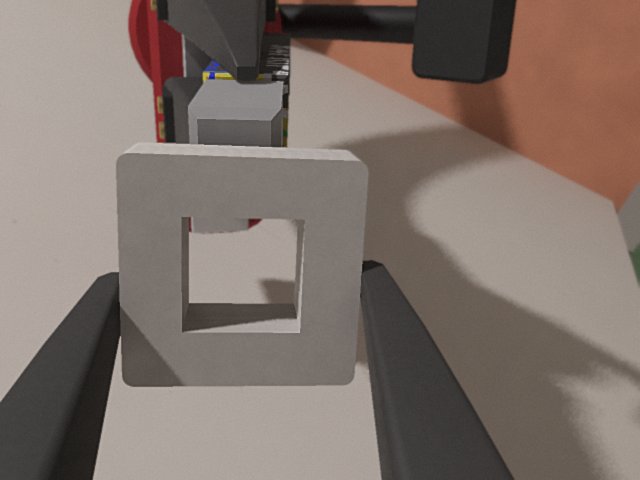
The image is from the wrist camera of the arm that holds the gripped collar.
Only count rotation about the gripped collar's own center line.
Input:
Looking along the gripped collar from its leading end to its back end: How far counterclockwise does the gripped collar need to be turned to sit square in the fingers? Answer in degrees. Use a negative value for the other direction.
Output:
-5

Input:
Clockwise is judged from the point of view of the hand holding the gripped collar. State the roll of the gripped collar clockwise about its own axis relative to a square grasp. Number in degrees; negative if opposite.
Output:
5
